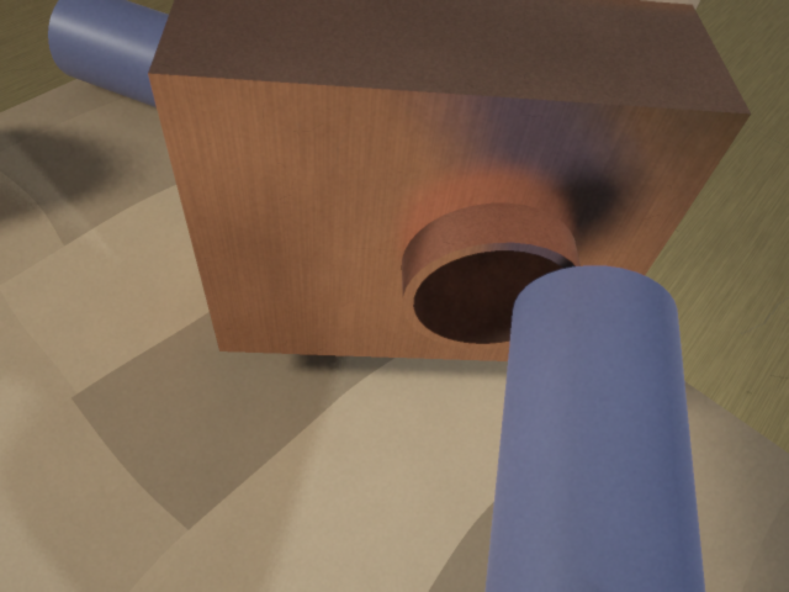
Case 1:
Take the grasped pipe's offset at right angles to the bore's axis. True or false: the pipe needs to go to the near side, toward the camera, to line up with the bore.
True
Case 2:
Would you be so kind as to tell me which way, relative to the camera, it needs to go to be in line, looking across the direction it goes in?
Toward the camera
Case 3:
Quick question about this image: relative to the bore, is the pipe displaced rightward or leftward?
It's displaced rightward.
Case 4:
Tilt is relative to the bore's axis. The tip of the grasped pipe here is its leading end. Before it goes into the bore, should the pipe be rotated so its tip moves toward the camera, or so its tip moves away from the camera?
It should be rotated so its tip moves toward the camera.
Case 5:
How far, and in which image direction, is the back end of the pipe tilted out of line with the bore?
11° to the left
